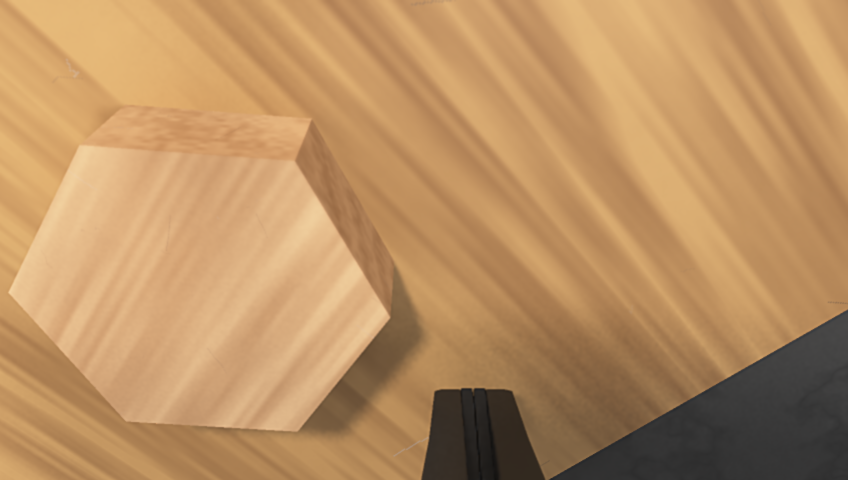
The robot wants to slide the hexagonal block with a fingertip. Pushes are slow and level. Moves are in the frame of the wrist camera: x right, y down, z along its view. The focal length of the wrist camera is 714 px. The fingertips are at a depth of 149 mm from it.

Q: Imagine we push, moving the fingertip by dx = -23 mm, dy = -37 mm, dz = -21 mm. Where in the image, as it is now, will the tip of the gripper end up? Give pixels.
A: (354, 219)

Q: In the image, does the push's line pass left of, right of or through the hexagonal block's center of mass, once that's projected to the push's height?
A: Right of it

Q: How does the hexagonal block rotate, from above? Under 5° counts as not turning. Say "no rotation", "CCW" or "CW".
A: CCW
